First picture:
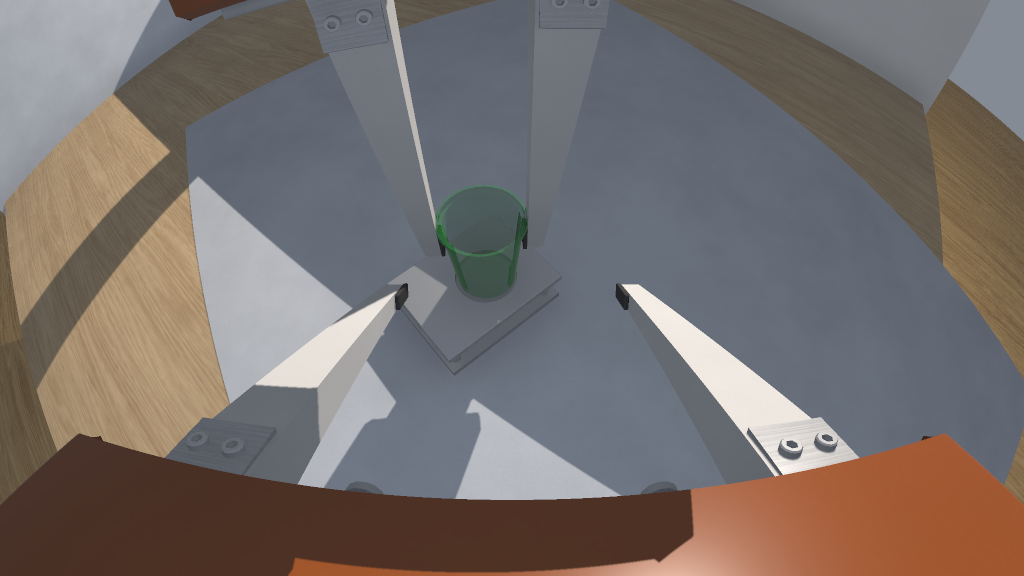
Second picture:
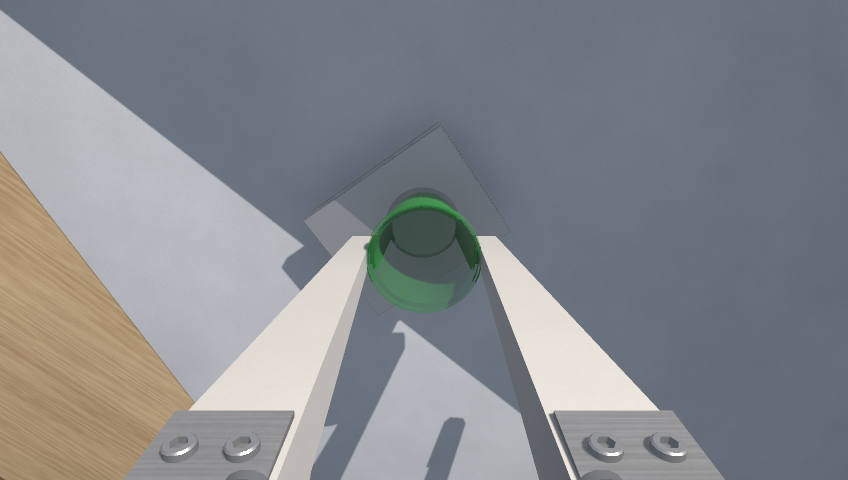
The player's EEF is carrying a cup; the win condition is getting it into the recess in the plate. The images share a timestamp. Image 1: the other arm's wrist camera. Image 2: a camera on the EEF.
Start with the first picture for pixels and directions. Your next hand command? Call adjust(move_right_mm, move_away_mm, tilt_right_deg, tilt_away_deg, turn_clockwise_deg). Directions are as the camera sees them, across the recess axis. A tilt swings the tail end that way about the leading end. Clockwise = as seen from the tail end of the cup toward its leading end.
adjust(-0.5, 0.4, 0, 0, 0)

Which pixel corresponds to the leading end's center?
(486, 273)

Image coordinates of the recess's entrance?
(485, 275)

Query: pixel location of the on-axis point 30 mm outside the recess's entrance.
(481, 235)

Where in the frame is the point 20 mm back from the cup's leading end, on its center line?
(484, 247)

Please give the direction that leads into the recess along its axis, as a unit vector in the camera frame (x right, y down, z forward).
[0.01, 0.51, 0.86]

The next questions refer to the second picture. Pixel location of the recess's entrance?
(422, 223)

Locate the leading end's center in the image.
(423, 225)

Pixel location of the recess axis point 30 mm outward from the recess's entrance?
(422, 248)

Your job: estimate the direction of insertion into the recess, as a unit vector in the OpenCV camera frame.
[0.00, -0.31, 0.95]

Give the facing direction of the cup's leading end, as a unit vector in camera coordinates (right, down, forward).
[0.00, -0.31, 0.95]

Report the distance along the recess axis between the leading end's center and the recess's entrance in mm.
2 mm

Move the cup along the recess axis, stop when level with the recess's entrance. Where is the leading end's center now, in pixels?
(423, 224)

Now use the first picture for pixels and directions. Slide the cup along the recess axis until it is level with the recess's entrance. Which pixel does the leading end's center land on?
(486, 275)

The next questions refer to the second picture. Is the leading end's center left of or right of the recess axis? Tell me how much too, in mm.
0 mm
